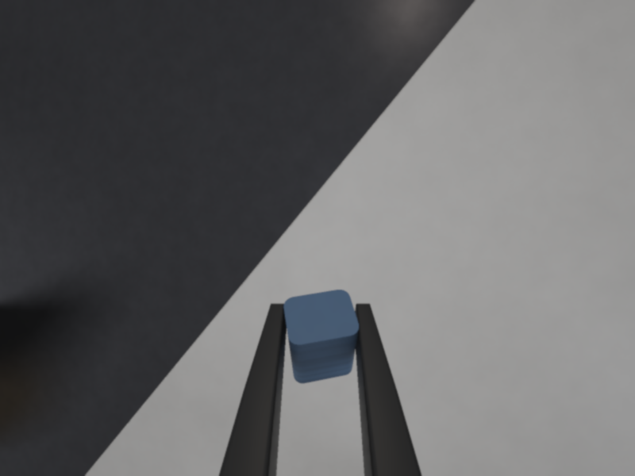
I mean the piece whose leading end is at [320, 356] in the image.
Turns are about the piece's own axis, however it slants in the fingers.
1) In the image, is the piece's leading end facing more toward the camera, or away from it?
away
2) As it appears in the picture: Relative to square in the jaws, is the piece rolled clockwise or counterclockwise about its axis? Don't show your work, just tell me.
counterclockwise
